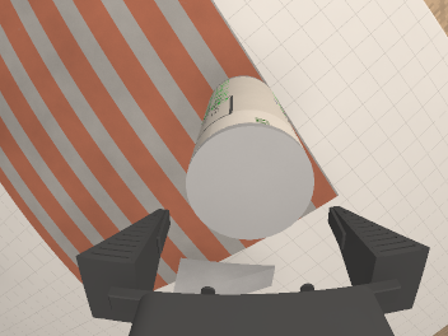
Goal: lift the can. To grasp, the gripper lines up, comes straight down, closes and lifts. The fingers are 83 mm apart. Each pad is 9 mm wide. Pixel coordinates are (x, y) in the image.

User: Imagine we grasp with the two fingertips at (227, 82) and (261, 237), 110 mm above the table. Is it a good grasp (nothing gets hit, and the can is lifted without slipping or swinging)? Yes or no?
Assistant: Yes
